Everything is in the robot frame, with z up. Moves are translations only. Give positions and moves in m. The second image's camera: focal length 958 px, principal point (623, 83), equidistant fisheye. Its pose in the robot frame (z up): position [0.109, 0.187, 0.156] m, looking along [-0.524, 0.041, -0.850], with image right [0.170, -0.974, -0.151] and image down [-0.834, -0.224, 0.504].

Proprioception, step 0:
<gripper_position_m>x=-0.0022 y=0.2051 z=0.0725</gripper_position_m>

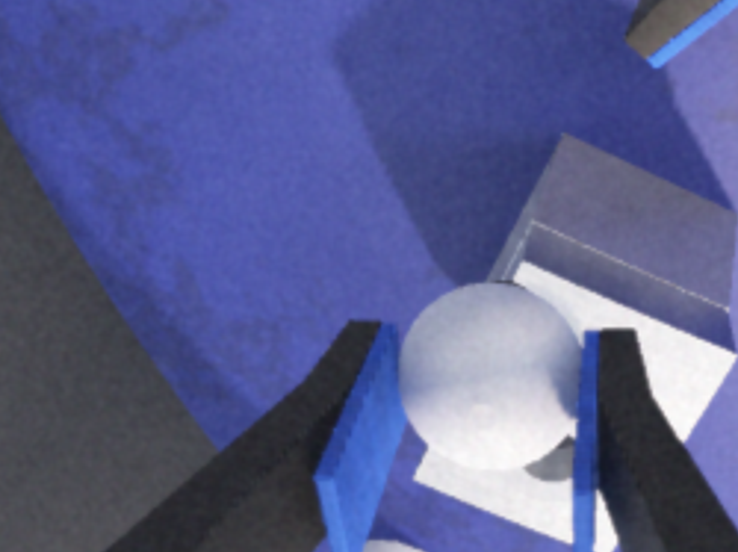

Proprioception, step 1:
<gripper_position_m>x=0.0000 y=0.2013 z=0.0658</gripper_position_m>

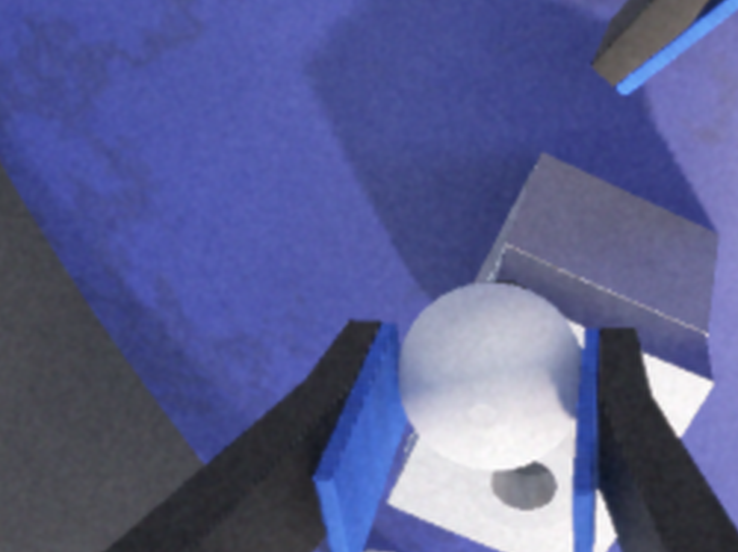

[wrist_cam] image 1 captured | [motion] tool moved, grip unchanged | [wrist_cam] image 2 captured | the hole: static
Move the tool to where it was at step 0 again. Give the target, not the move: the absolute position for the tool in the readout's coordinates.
x=-0.0022 y=0.2051 z=0.0725

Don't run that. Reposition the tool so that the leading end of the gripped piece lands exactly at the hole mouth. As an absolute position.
x=-0.0370 y=0.1922 z=0.0752
